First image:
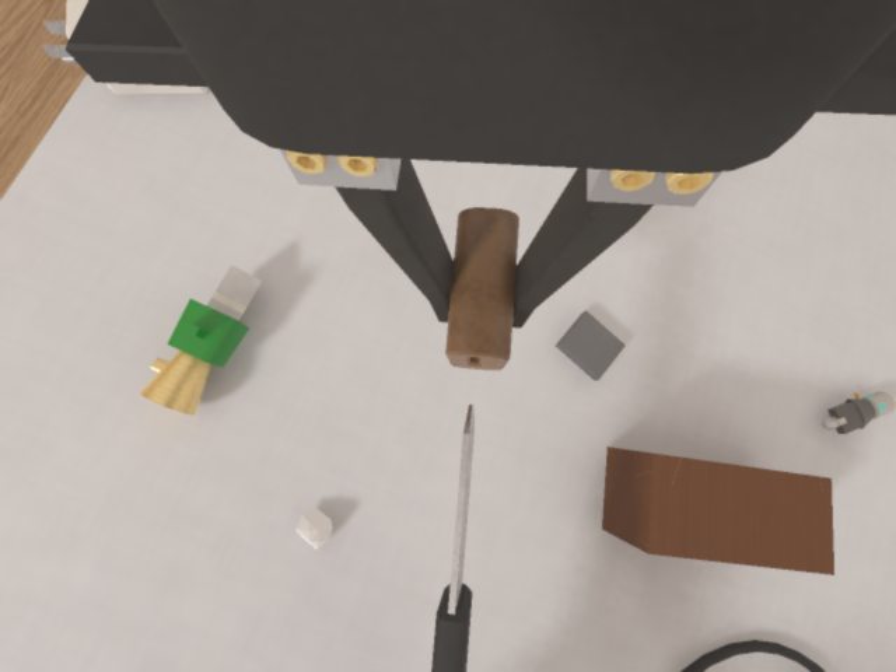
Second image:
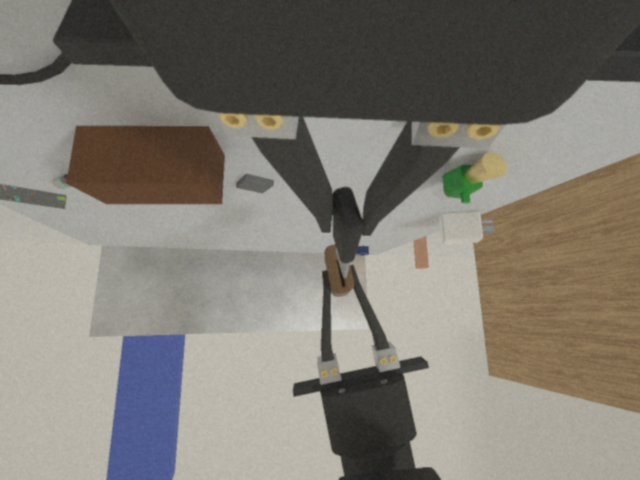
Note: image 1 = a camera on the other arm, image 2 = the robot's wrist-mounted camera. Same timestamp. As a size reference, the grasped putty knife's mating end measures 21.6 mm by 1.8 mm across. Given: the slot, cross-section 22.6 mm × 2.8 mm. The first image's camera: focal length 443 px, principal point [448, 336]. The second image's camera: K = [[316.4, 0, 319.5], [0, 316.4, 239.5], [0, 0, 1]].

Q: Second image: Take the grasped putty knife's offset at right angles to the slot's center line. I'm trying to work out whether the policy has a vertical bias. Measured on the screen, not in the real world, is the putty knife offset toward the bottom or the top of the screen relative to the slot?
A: Top
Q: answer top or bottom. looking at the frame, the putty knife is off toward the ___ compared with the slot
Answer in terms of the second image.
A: top
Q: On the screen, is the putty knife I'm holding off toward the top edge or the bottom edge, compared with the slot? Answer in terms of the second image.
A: top
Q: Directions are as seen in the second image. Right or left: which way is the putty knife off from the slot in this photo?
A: It's off to the left.
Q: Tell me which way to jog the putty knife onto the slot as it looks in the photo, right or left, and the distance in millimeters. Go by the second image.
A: Right, 0.7 millimeters
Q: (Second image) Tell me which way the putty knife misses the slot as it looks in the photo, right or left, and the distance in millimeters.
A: Left, 0.7 millimeters
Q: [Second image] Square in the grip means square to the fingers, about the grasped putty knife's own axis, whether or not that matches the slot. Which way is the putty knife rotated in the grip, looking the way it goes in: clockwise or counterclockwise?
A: counterclockwise
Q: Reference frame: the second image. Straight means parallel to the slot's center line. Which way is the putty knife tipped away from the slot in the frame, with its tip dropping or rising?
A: dropping
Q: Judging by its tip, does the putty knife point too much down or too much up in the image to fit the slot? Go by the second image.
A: down
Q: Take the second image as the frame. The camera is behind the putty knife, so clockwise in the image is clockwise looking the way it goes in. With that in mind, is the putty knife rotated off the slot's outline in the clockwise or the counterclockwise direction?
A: It's rotated off in the counterclockwise direction.
